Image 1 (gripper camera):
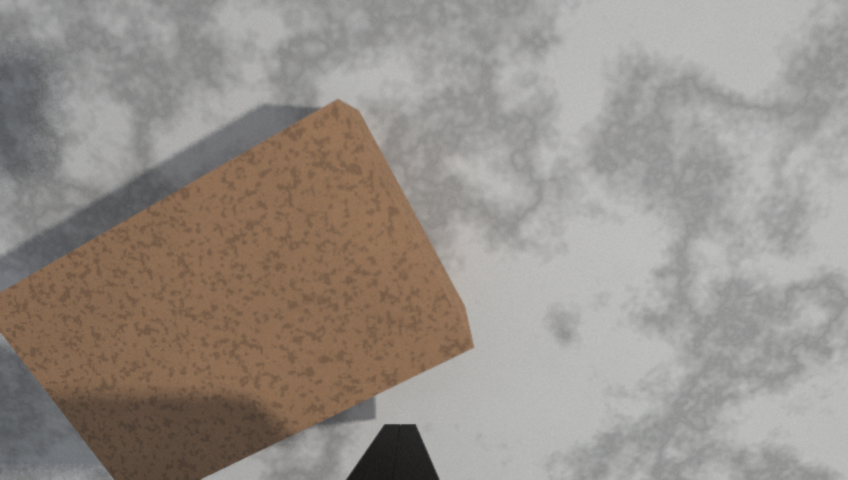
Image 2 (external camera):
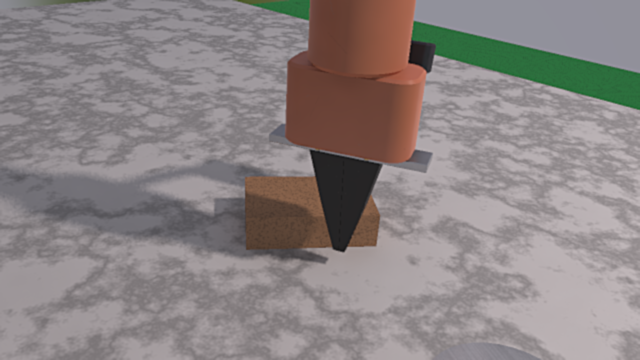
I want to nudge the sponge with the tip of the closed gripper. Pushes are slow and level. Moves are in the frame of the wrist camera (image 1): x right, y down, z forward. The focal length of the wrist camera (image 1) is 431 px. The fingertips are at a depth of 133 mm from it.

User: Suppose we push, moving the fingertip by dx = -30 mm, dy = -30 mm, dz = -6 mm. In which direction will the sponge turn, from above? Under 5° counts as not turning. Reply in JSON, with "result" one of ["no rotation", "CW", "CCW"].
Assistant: {"result": "no rotation"}
